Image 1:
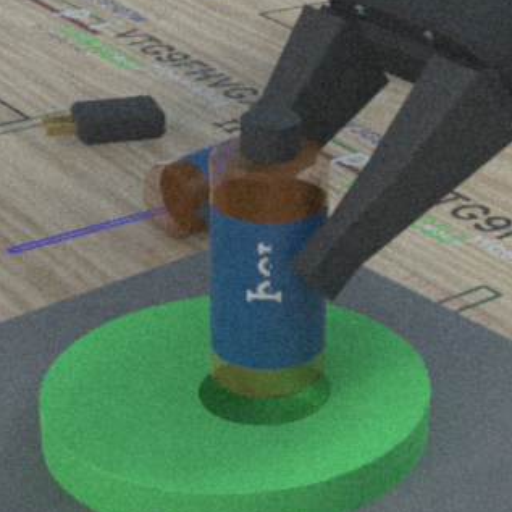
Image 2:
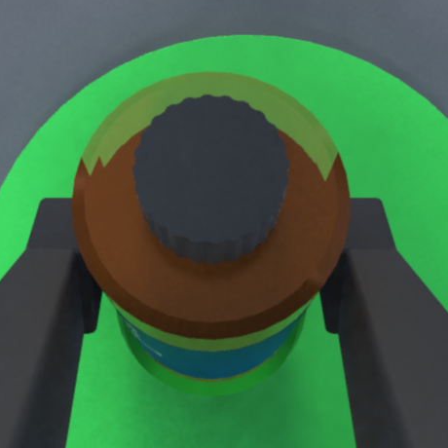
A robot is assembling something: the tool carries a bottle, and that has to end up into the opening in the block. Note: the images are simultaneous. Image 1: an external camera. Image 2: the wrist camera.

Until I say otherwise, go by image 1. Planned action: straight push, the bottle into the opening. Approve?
Yes. It's lined up and straight, so slide it straight in.
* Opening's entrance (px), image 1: (265, 390)
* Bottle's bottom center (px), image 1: (268, 372)
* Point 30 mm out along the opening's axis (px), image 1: (265, 314)
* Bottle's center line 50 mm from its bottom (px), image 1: (269, 242)
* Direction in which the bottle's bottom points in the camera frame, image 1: [-0.10, 0.91, 0.40]
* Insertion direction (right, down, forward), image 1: [-0.10, 0.91, 0.40]
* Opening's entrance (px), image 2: (211, 297)
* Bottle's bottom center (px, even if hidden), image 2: (211, 296)
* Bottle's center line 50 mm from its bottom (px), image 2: (211, 248)
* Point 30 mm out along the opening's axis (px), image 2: (211, 272)
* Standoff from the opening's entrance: 6.9 mm
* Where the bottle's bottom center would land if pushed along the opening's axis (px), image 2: (210, 301)
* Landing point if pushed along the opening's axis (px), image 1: (267, 389)
